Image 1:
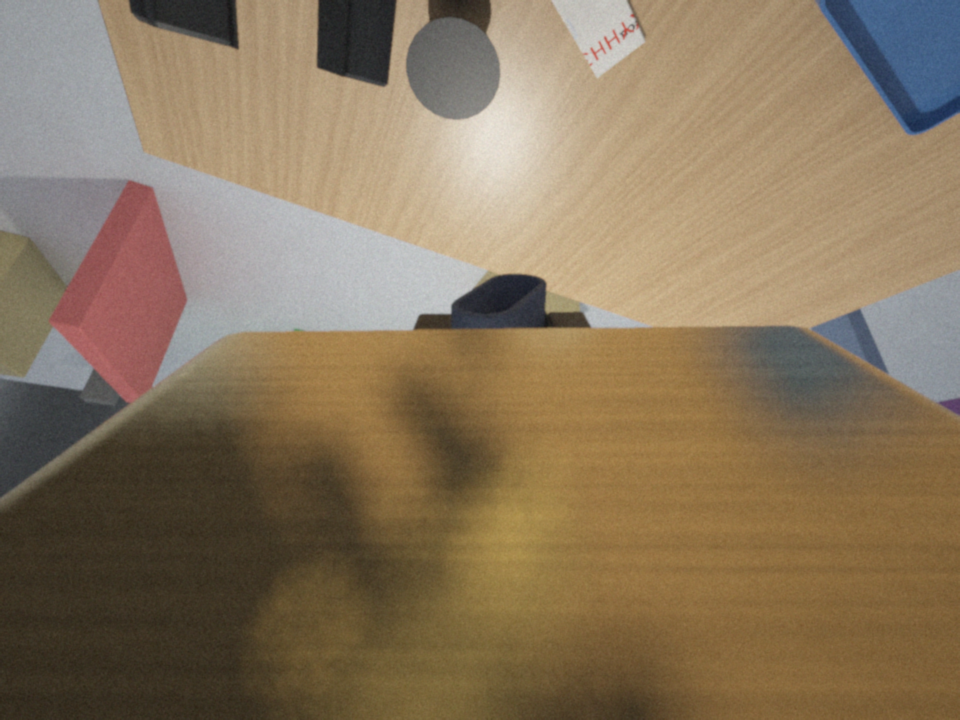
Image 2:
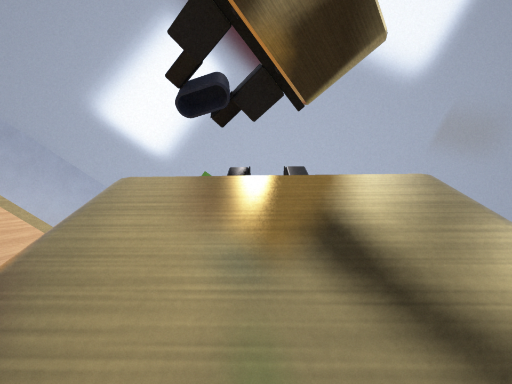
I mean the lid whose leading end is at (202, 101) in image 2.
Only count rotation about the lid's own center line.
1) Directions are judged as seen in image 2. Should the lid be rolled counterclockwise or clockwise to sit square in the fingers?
counterclockwise
